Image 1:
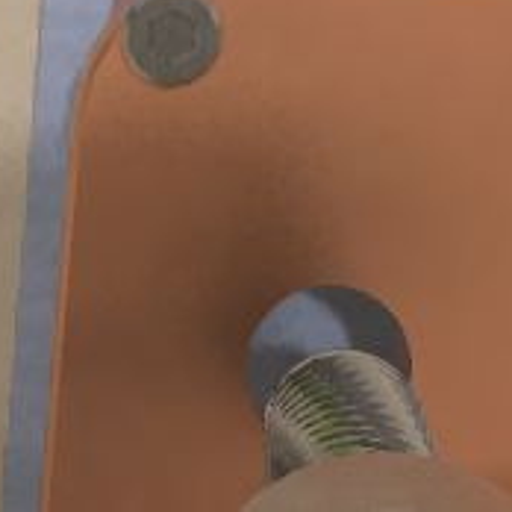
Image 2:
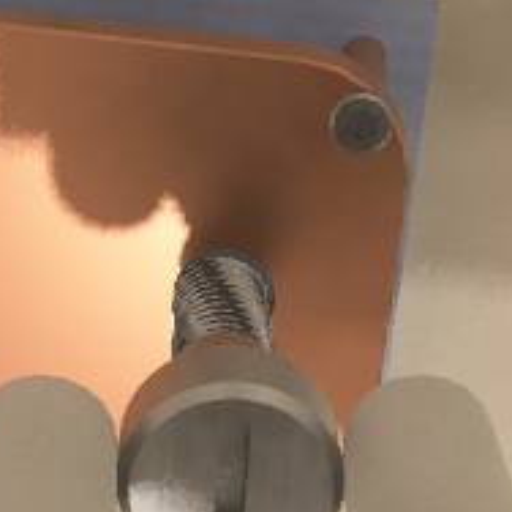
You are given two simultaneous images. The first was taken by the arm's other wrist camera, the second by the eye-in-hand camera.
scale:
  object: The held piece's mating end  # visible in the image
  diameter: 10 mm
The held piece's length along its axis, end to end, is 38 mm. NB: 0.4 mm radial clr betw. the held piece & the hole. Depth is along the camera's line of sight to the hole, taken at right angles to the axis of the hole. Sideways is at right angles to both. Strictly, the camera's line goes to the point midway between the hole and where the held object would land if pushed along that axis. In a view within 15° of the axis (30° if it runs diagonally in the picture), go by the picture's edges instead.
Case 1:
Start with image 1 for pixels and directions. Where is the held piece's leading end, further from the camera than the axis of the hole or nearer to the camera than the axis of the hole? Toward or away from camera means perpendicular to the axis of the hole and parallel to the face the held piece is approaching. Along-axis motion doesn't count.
further
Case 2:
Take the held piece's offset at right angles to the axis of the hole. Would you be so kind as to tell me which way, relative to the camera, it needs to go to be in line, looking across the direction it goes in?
Toward the camera
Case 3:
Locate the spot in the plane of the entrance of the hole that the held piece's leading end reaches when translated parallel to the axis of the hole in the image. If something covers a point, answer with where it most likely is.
(330, 399)
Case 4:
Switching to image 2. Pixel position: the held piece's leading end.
(219, 299)
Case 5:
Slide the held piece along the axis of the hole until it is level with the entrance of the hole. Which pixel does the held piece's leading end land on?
(223, 279)
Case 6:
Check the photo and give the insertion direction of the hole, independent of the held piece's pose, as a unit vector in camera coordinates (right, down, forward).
[0.11, -0.33, 0.94]
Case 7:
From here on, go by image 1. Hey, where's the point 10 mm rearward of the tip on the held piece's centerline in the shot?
(354, 488)
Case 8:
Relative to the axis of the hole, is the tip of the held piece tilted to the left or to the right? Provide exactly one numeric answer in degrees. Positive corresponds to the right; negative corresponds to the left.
6
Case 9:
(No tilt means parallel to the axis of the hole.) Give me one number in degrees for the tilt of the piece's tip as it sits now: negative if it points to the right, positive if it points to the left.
-6°
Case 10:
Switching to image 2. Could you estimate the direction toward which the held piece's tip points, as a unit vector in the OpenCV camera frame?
[0.00, -0.33, 0.94]
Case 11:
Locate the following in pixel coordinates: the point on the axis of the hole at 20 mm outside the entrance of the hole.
(207, 384)
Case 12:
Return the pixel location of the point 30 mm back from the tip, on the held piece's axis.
(228, 444)
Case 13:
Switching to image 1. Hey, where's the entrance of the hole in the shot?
(328, 369)
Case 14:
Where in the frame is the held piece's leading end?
(343, 425)
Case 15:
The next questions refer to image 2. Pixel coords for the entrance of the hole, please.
(224, 296)
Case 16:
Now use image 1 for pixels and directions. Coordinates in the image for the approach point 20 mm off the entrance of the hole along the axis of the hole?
(389, 489)
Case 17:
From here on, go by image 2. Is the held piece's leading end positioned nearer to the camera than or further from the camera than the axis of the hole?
nearer
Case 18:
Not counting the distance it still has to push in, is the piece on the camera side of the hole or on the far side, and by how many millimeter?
On the camera side, 1.9 mm.
